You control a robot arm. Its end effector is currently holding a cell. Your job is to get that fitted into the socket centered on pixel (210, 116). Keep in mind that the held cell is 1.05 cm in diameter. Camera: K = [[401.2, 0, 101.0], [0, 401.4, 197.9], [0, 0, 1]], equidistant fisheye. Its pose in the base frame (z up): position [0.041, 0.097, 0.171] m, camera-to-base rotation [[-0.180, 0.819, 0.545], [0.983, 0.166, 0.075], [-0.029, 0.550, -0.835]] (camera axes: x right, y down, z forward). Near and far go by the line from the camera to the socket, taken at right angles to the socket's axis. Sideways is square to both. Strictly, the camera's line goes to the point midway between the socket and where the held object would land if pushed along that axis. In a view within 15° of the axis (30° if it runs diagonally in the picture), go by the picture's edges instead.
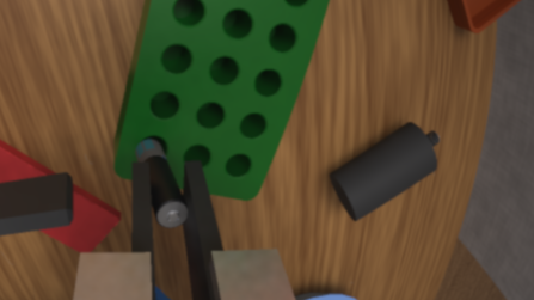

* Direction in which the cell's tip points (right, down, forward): [-0.07, -0.54, 0.84]
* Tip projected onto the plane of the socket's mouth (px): [148, 148]
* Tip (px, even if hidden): [148, 150]
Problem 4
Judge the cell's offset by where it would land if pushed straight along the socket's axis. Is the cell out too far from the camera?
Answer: Yes
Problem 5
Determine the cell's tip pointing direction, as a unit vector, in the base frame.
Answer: [0.02, -0.10, -1.00]
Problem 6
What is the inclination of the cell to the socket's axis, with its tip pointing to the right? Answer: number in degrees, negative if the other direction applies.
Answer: -5.4
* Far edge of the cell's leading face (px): [152, 161]
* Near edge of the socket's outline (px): [207, 103]
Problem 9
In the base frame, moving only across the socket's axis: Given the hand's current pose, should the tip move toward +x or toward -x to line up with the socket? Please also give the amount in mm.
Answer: 18.9 mm -x
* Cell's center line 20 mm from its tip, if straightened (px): [152, 176]
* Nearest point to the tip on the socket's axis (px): [212, 118]
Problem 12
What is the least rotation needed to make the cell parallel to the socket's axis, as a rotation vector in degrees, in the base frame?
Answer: [6, 1, 0]
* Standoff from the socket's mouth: 2.1 mm
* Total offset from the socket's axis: 28.3 mm
